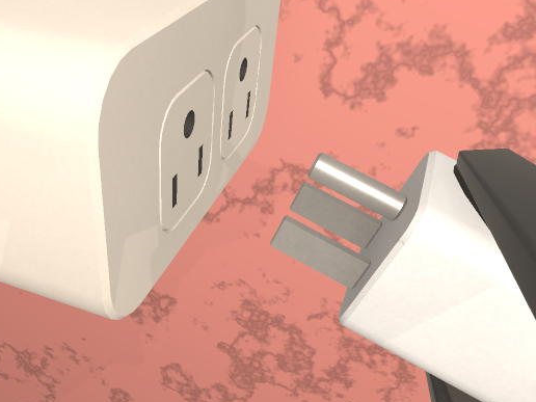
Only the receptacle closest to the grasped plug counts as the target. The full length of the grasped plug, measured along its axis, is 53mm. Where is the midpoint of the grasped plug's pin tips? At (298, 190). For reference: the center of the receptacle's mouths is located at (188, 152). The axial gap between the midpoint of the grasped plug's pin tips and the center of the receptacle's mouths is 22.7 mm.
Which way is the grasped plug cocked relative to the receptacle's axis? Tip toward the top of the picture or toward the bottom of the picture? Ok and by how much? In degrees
Up, 14 deg
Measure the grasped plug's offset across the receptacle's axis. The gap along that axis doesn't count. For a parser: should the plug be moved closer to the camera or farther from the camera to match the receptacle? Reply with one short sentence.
It should be moved farther from the camera.
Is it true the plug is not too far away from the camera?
Yes
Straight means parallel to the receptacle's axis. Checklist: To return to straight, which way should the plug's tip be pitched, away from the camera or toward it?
The tip should be pitched 8° away from the camera.
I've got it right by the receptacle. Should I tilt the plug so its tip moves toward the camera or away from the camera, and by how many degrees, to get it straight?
Tip away from the camera, 8°
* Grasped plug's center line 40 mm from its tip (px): (511, 302)
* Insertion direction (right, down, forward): [-0.92, -0.26, 0.28]
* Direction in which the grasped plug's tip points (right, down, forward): [-0.87, -0.48, 0.11]
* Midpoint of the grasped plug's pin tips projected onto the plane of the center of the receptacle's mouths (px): (180, 161)
